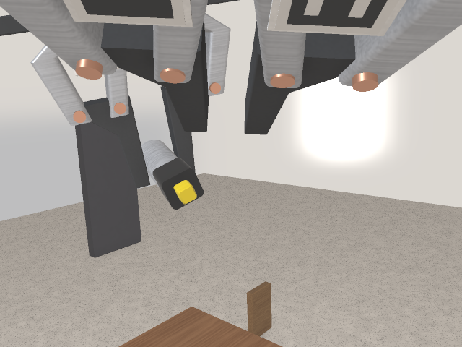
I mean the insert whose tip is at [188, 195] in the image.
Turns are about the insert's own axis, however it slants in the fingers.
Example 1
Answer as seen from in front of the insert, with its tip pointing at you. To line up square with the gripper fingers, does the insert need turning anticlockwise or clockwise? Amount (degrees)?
14 degrees clockwise

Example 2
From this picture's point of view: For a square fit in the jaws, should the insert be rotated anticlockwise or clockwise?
clockwise
